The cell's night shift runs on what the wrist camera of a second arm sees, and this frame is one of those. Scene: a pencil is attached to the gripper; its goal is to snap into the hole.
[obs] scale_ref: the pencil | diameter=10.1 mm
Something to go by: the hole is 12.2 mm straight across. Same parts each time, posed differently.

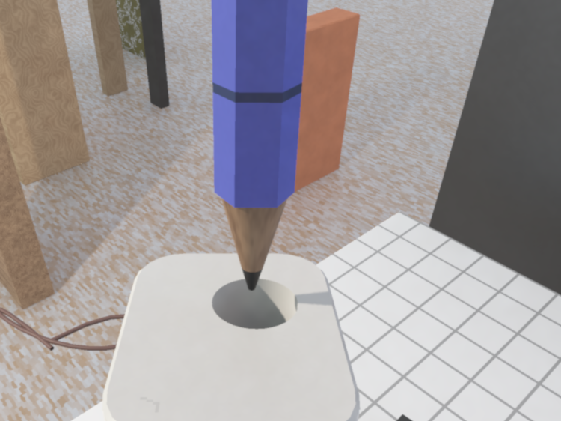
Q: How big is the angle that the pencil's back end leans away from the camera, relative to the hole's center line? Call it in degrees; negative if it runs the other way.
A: 0.0
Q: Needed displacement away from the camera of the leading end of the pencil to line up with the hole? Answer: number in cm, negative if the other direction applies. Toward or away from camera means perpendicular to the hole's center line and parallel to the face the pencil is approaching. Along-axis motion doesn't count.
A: -0.06
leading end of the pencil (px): (251, 288)
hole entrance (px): (254, 302)

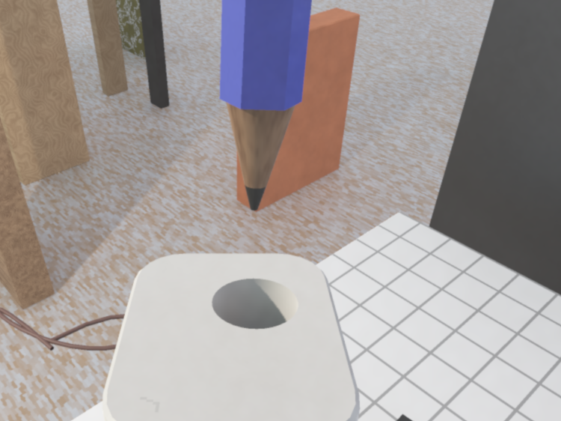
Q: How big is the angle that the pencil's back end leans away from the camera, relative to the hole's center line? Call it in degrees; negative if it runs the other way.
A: 1.1
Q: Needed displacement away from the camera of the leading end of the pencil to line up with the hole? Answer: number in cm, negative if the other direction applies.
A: -0.49
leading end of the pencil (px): (254, 209)
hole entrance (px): (254, 302)

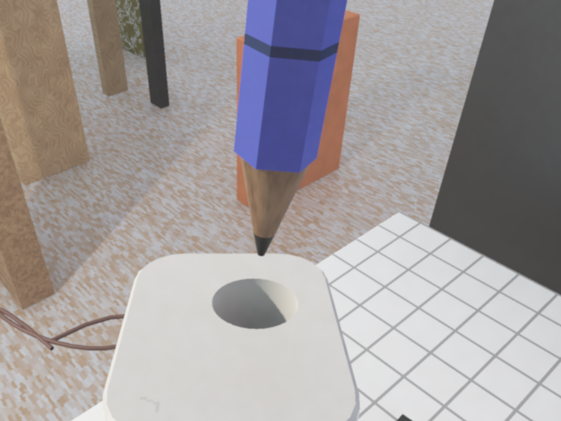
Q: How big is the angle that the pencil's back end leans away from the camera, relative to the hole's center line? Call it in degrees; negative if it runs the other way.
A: -3.9
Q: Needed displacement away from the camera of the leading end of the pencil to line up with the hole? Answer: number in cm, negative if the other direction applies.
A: -0.15
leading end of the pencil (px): (261, 254)
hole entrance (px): (254, 302)

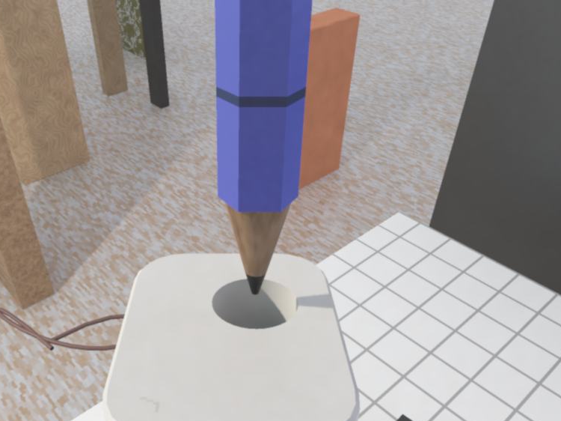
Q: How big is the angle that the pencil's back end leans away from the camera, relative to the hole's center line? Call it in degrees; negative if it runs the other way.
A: 0.0
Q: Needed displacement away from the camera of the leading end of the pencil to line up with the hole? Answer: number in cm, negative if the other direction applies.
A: 0.00
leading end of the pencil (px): (255, 292)
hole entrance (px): (254, 302)

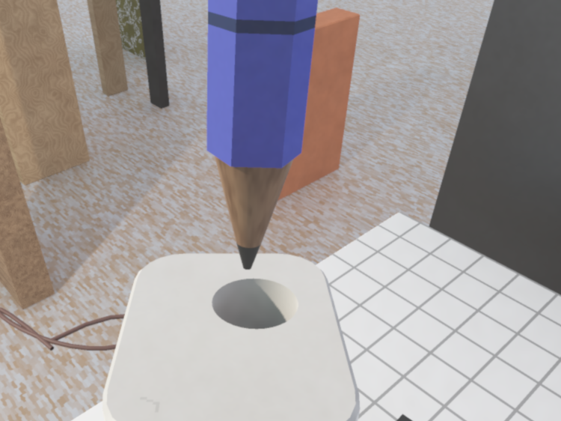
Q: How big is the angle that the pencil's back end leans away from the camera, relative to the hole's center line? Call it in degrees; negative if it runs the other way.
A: -0.5
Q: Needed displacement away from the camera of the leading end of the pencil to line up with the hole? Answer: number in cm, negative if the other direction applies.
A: 0.67
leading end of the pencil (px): (247, 267)
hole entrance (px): (254, 302)

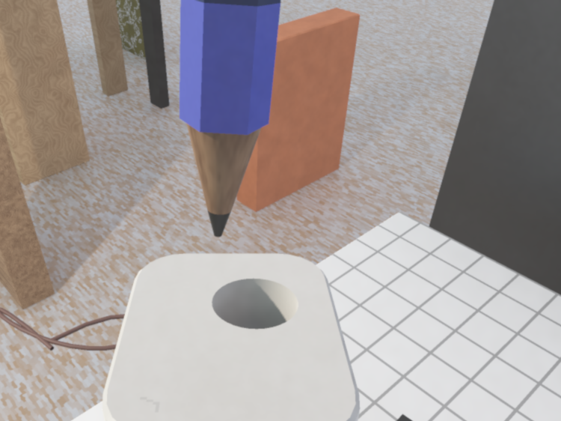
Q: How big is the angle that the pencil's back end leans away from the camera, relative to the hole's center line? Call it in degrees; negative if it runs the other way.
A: 0.2
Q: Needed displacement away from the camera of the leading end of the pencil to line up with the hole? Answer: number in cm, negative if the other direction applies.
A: 0.17
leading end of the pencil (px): (217, 235)
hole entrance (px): (254, 302)

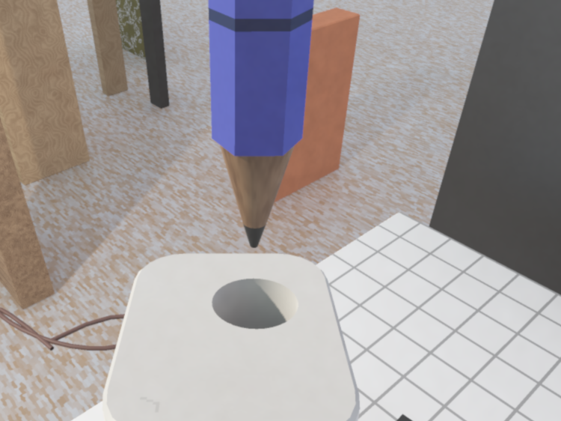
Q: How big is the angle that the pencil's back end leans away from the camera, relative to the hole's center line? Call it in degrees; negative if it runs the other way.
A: -5.6
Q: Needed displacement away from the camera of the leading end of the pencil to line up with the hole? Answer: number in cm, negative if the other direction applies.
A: 0.19
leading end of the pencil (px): (253, 245)
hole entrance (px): (254, 302)

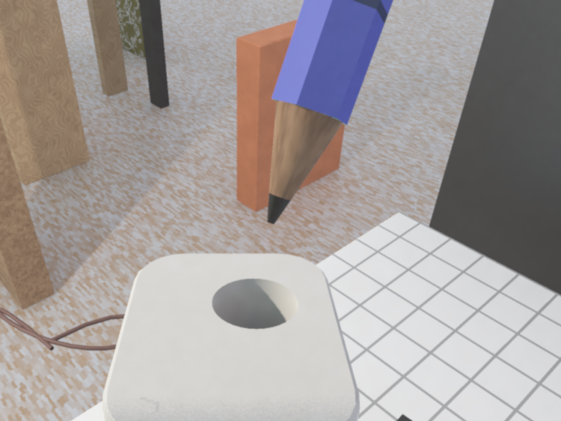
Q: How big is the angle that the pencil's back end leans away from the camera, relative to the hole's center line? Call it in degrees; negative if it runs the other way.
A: 18.8
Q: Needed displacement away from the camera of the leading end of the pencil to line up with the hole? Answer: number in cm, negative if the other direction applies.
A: -0.10
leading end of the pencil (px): (270, 222)
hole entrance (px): (254, 302)
